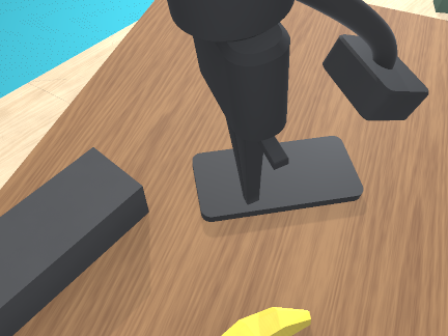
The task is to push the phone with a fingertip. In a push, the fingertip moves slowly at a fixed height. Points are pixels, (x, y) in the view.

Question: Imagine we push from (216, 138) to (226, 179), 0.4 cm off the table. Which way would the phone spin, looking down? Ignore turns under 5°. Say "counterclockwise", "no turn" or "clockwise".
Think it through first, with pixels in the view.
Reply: In the view, it goes mostly down.
The center of mass is at (275, 176).
The push's line passes left of the center of mass.
Pushing down, left of the center of mass, turns it counterclockwise.
Answer: counterclockwise
